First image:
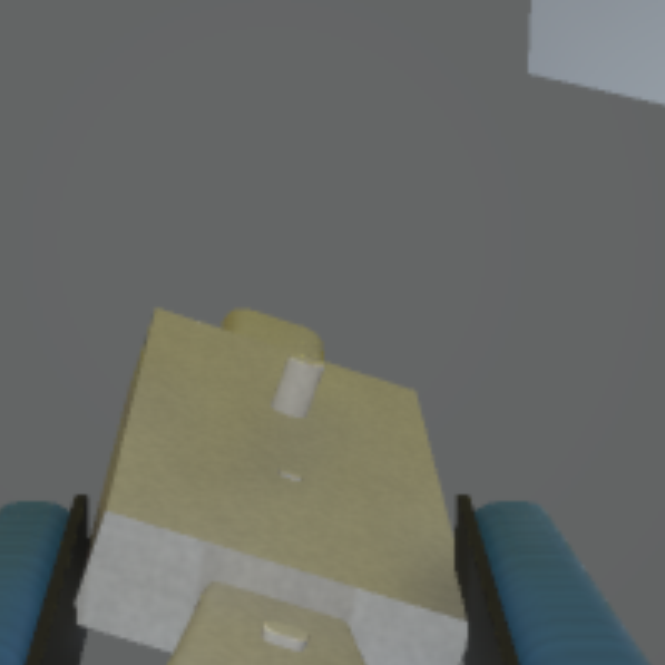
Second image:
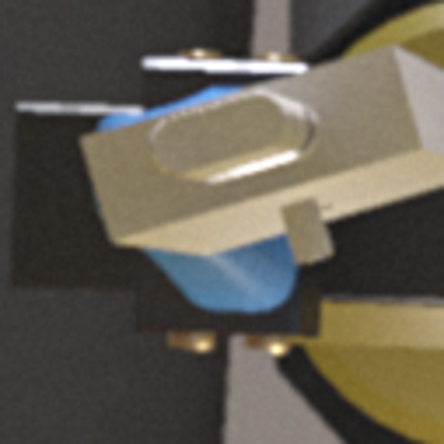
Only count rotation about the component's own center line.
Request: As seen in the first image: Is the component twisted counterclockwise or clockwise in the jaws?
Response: clockwise
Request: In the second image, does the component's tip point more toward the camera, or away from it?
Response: toward
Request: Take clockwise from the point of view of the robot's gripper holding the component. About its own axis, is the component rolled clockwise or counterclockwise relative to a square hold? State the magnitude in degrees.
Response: 19° clockwise
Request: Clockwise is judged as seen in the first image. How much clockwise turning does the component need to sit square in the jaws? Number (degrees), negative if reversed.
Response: -19
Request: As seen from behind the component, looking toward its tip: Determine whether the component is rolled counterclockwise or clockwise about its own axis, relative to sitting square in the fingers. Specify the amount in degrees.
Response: 19° clockwise
